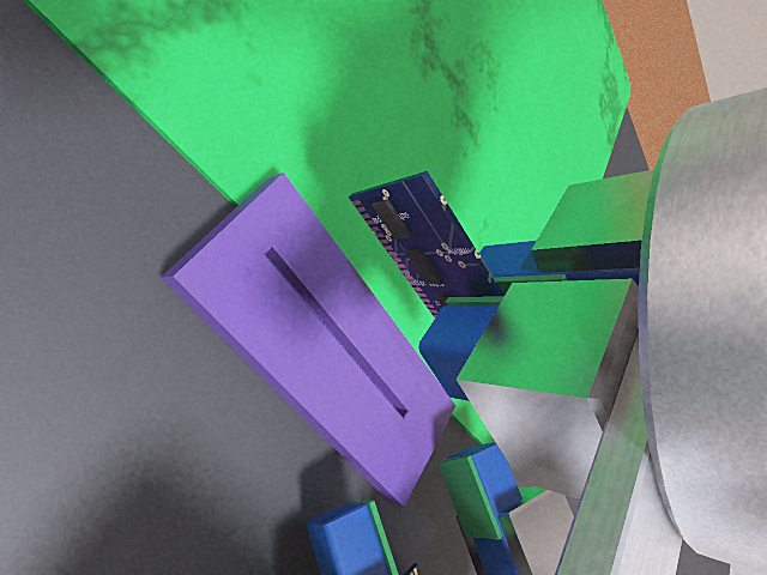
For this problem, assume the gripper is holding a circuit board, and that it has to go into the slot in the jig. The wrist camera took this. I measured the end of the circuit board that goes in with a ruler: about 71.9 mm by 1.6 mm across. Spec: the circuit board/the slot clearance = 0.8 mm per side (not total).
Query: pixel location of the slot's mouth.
[346, 342]
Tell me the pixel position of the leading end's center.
[426, 303]
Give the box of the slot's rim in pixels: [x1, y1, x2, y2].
[266, 246, 408, 418]
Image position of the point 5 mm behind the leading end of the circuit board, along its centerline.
[437, 304]
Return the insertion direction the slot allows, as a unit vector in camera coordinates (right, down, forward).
[-0.70, 0.03, 0.72]
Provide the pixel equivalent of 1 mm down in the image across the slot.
3.4
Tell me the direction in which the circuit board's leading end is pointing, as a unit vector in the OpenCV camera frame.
[-0.49, -0.04, 0.87]
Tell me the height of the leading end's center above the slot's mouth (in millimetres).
25.4
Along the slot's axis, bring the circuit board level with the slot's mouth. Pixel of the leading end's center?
[364, 303]
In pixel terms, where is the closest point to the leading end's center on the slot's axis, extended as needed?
[408, 348]
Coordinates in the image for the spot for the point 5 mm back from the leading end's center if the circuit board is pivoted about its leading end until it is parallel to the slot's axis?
[441, 303]
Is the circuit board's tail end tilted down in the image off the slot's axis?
yes
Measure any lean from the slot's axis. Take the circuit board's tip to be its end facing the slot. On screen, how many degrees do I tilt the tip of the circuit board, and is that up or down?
5°, down
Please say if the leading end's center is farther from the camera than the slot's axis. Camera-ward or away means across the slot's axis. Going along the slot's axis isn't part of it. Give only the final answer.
yes
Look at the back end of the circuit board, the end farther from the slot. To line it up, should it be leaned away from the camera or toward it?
Away
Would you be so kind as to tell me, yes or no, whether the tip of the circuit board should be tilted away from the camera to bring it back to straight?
No
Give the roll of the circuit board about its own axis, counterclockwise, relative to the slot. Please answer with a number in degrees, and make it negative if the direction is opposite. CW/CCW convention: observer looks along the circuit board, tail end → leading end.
-3
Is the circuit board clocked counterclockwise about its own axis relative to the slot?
no
